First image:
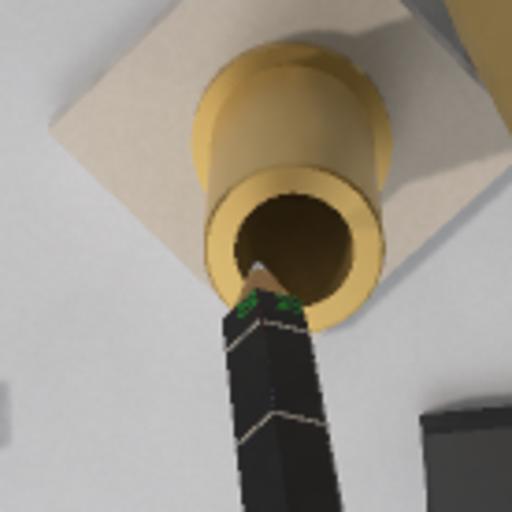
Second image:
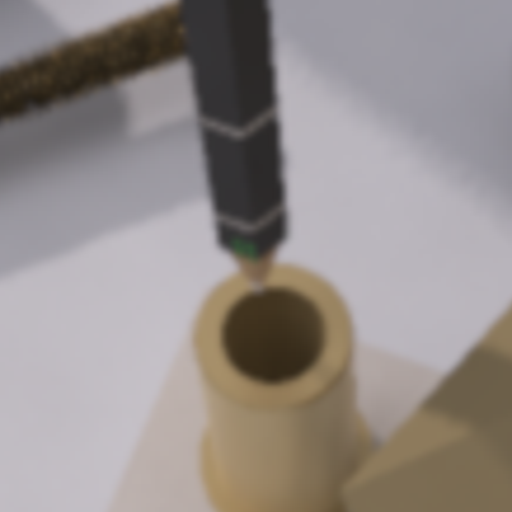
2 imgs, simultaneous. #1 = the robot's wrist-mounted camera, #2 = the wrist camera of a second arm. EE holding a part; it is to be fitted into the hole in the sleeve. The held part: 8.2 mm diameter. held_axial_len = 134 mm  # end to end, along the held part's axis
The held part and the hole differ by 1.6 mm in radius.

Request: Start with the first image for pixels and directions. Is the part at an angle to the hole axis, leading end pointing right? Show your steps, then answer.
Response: Leading end at (257, 266)
50 mm back along its center line: (293, 509)
If it were straight, that would be at (253, 497)
The difference has a component of 40.5 px right
At about 13.3 px/mm, that's 40.5 / 13.3 = 3.0 mm
Its tail end leans asin(3.0 / 50) = 3° that way, so its leading end points left
Answer: No
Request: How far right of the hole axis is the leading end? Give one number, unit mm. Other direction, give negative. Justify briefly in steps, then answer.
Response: Leading end at (257, 266), hole at (294, 251)
Gap along the axis ≈ 4.3 mm
Pushed straight in, it lands at (257, 250)
Its miss has a component of 36.6 px left
Scale that way ≈ 10.64 px/mm
Offset = 36.6 / 10.64 = 3.4 mm
Answer: -3.4
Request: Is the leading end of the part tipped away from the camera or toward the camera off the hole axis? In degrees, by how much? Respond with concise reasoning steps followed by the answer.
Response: If it were straight, the part would be seen about 20° from end-on
It's seen about 22° from end-on
Its tail end leans 22 - 20 = 2° away from the camera, so its leading end points toward the camera
Answer: 2° toward
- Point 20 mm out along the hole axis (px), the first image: (295, 329)
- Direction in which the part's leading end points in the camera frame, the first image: [-0.12, -0.45, 0.89]
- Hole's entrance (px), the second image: (273, 335)
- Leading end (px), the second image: (258, 288)
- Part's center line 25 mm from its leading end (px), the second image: (245, 176)
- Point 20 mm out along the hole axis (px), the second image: (263, 241)
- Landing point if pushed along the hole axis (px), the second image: (261, 307)
